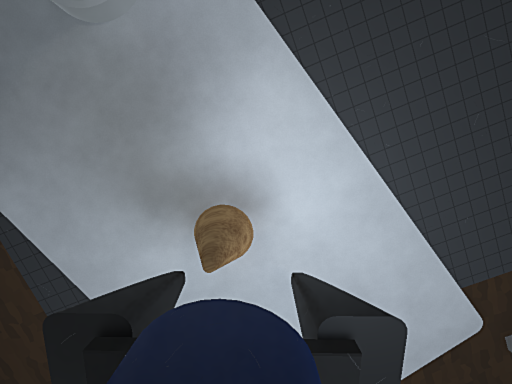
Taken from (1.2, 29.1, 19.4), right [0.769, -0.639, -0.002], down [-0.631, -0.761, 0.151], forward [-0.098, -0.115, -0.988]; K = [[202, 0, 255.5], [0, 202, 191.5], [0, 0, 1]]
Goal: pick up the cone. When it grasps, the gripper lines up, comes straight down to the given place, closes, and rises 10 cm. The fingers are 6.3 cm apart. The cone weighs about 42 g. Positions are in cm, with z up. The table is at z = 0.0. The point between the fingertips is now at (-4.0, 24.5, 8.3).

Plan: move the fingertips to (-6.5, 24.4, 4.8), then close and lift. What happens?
A finger catches its edge, and pushes it aside.

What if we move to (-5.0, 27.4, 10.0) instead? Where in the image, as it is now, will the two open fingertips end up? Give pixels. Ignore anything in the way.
(117, 267) and (243, 268)
